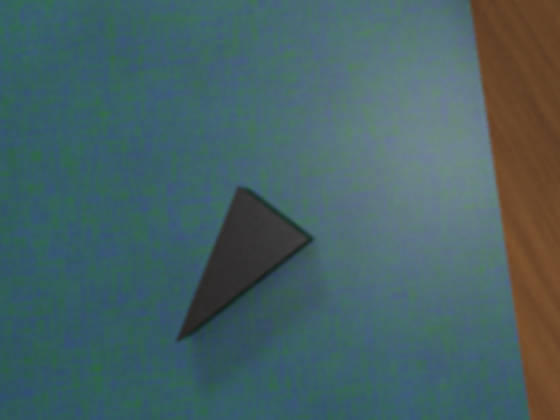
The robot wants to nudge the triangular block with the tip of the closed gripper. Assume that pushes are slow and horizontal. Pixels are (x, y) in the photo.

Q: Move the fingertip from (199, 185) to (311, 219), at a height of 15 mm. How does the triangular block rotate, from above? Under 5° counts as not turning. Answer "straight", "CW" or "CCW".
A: CW
